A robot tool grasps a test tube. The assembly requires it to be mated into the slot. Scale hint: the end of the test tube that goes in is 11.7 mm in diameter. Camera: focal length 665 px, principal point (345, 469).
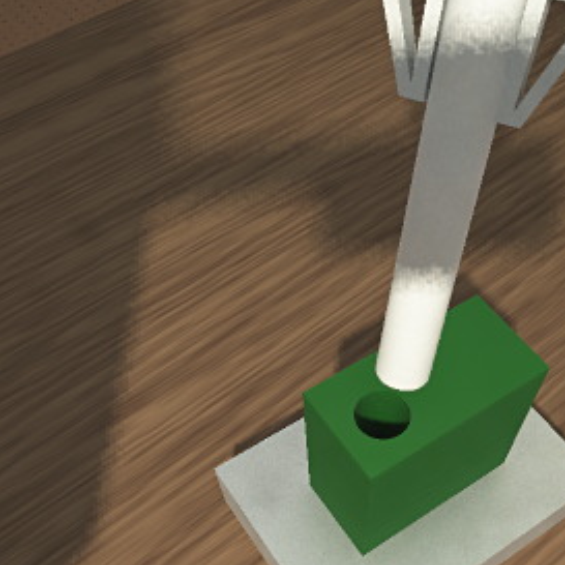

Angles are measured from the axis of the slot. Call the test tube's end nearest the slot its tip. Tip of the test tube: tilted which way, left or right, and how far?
4° to the left

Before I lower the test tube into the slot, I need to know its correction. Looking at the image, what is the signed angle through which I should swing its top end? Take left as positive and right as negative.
4°

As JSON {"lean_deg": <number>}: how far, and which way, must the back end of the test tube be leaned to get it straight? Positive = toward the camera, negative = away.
{"lean_deg": 20}

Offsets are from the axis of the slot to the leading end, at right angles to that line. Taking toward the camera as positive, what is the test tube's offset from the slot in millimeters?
-4.7 mm

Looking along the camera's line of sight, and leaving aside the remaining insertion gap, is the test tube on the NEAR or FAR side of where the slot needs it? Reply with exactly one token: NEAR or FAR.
FAR

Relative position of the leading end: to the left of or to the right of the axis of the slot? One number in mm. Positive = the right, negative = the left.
3.0

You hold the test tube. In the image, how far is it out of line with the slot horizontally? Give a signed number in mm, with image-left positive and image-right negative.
-3.0 mm

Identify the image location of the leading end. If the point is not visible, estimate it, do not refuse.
(401, 375)

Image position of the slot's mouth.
(382, 414)

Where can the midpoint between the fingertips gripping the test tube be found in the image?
(461, 108)

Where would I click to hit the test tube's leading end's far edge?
(402, 361)

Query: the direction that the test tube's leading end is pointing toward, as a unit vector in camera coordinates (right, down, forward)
[-0.13, 0.72, 0.68]

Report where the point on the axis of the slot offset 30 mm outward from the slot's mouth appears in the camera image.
(392, 328)

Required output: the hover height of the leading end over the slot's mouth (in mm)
9.1

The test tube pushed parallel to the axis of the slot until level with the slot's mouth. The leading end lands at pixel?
(397, 398)
